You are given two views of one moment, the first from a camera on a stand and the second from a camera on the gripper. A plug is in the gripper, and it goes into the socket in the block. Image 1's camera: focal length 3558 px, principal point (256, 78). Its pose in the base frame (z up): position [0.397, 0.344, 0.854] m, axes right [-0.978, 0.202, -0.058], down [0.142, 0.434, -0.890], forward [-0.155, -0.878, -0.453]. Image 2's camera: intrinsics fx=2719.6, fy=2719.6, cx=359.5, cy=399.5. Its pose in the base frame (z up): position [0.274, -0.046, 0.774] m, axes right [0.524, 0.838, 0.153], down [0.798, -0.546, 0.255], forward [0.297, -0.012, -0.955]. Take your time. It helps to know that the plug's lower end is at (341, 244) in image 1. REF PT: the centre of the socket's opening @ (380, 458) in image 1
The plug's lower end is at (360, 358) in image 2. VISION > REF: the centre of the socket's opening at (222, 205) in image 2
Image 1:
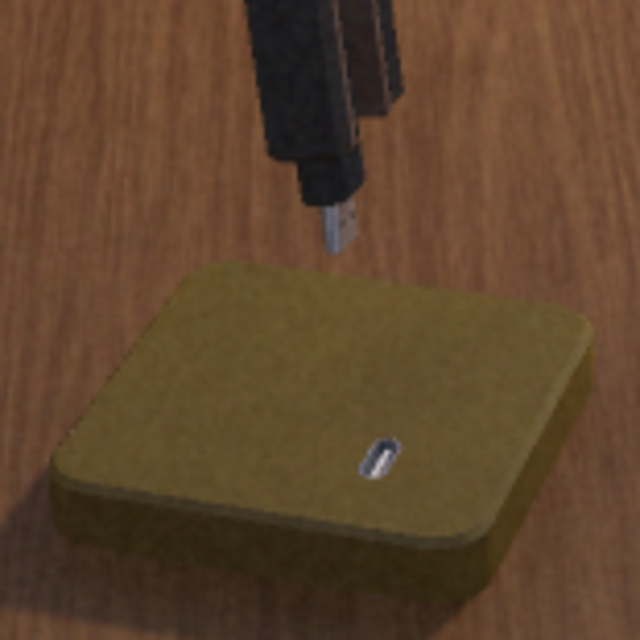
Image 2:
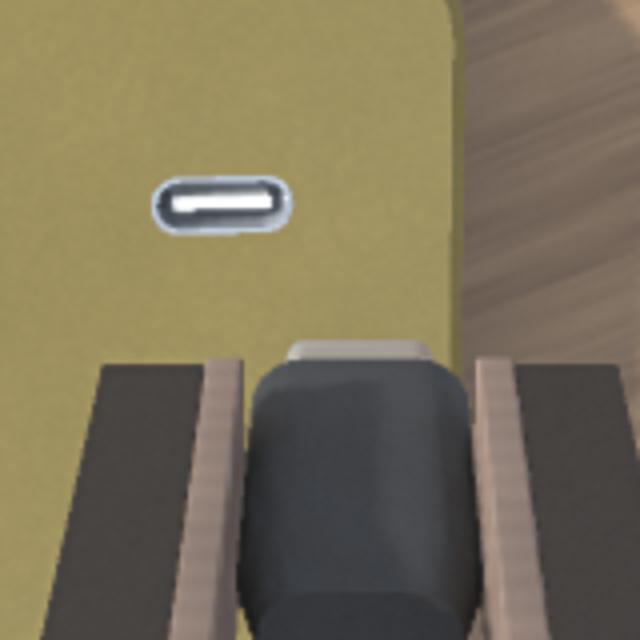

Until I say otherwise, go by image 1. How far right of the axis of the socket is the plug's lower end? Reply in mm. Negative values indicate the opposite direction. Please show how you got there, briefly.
Tip at (341, 244), socket at (380, 458)
Gap along the axis ≈ 35.0 mm
Pushed straight in, it lands at (353, 472)
Its miss has a component of 26.9 px left
Scale that way ≈ 7.49 px/mm
Offset = 26.9 / 7.49 = 3.6 mm
Answer: -3.6
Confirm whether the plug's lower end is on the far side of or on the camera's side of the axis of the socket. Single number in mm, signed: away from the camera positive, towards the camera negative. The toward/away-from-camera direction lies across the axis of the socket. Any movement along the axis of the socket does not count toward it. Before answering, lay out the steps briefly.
Image 1: tip at (341, 244), socket at (380, 458)
Image 2: tip at (360, 358), socket at (222, 205)
Let g be the gap along the axis, d the offset away from image 1's camera, and s the offset to the right in image 1
s ≈ -3.6 mm
In image 1 it looks 27.6 mm out along the axis: 0.84 g + 0.55 d = 27.6
In image 2 it looks 2.6 mm across the axis (right is positive): -0.99 d + 0.13 s = 2.6
Solving: g = 34.9 mm, d = -3.1 mm
Answer: -3.1
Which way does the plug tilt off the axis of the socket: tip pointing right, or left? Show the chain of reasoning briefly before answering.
Tip at (341, 244)
10 mm back along its center line: (330, 170)
If it were straight, that would be at (338, 176)
The difference has a component of 6.9 px left
At about 7.83 px/mm, that's 6.9 / 7.83 = 0.9 mm
Its tail end leans asin(0.9 / 10) = 5° that way, so its tip points right
Answer: Right
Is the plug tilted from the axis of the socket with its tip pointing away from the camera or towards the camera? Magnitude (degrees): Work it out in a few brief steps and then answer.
Tip at (341, 244)
10 mm back along its center line: (330, 170)
If it were straight, that would be at (338, 176)
The difference has a component of 7.2 px away from the camera
At about 3.74 px/mm, that's 7.2 / 3.74 = 1.9 mm
Its tail end leans asin(1.9 / 10) = 11° that way, so its tip points towards the camera
Answer: 11° towards
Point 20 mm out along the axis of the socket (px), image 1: (373, 330)
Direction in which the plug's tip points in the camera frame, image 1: [0.14, 0.95, 0.27]
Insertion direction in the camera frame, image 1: [0.06, 0.89, 0.45]
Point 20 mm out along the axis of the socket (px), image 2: (256, 265)
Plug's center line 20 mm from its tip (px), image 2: (360, 513)
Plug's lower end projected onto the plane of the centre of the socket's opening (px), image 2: (282, 236)
